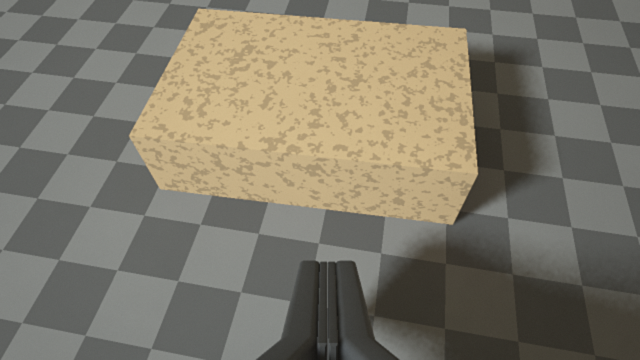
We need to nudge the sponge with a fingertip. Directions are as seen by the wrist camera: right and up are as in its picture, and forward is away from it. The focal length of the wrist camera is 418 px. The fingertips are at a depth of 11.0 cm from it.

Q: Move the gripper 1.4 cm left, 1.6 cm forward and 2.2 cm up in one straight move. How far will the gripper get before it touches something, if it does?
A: All the way

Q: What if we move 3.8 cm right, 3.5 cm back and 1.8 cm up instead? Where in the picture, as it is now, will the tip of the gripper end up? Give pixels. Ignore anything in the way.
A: (544, 255)

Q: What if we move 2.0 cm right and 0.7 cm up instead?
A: (405, 273)

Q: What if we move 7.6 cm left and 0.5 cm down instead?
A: (40, 317)

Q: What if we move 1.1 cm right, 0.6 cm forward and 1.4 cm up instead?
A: (366, 243)
